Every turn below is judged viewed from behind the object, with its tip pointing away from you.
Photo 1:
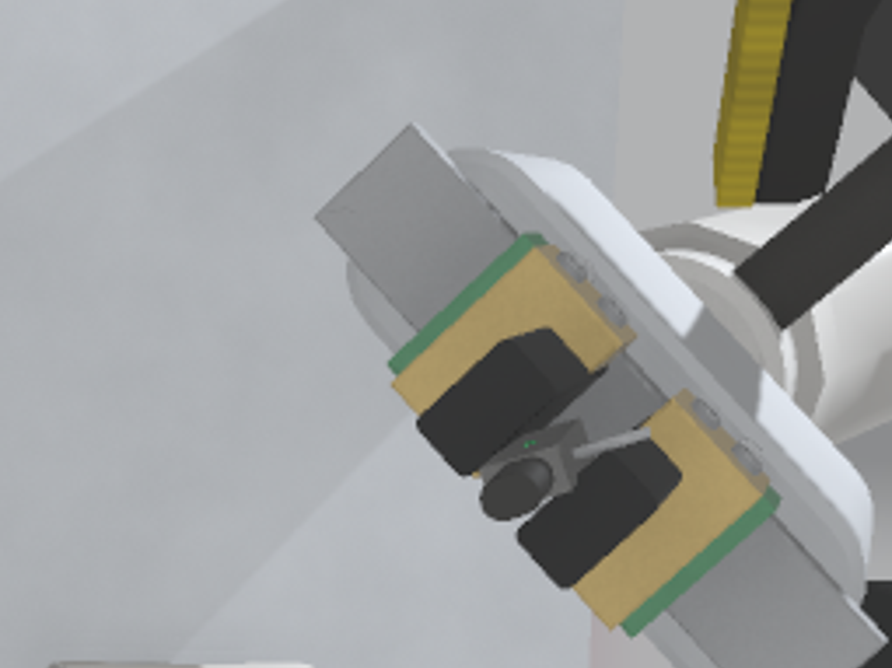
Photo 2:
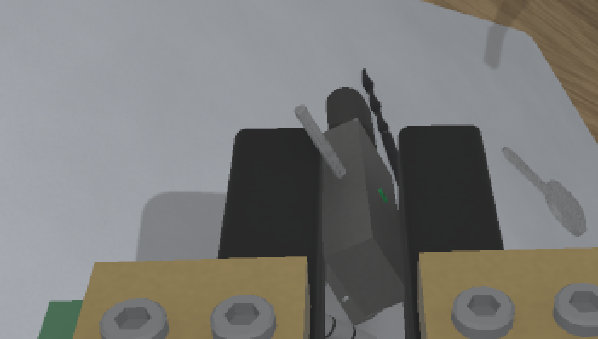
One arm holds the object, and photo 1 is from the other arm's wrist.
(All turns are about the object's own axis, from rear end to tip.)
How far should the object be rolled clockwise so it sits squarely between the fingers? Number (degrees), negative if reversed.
24.8
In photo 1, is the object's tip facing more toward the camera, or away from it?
toward
